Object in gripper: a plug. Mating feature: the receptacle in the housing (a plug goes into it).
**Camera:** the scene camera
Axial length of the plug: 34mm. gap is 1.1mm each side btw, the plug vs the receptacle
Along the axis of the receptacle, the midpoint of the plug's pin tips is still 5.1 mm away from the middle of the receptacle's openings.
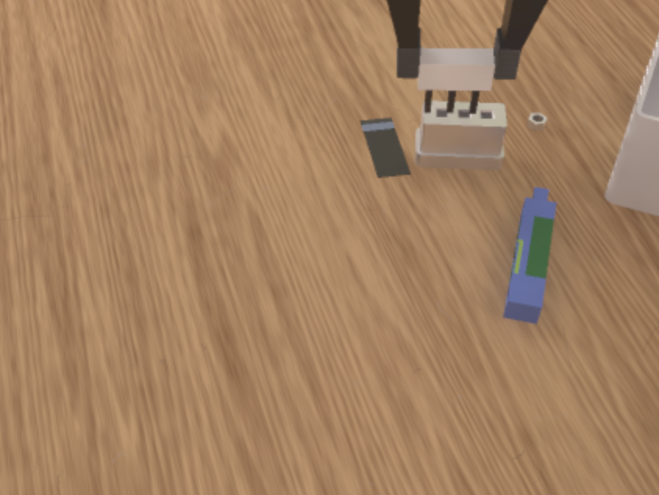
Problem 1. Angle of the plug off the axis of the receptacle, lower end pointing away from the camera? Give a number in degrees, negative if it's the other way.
3
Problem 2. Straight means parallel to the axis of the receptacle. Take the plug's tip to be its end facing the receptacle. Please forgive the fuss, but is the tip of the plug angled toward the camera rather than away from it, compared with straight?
No
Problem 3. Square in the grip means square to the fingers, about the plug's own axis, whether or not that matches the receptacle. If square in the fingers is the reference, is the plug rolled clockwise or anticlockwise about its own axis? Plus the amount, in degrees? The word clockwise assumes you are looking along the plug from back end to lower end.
0 degrees
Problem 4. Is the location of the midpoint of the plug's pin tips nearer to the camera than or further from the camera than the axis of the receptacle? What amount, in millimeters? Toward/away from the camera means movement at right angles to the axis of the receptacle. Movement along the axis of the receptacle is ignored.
7 mm nearer
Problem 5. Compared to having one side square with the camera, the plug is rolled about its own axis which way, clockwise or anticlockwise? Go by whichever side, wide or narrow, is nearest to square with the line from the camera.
Anticlockwise
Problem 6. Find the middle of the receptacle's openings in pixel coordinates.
(464, 113)
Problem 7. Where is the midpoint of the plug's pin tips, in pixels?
(449, 111)
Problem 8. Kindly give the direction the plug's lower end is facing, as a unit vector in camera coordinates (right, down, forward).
[0.03, 0.55, 0.83]
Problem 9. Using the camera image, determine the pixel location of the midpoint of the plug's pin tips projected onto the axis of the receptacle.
(466, 105)
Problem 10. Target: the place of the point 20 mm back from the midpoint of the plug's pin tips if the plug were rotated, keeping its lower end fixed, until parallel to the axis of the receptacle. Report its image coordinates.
(454, 78)
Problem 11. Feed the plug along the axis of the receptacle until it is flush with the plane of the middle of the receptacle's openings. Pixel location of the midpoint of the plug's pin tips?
(448, 119)
